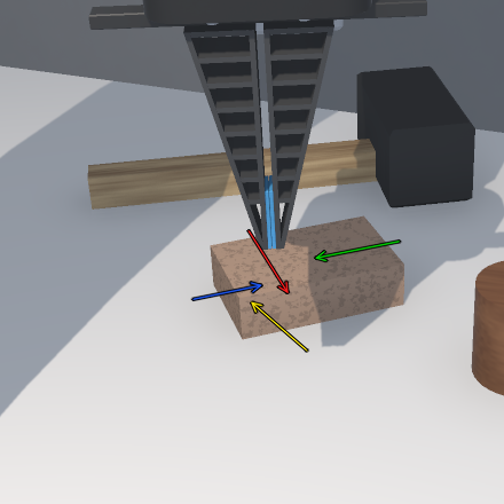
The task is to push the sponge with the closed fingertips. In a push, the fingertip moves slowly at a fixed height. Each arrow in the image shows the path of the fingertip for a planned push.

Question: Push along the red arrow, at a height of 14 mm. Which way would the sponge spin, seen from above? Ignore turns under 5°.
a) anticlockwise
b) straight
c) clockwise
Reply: a
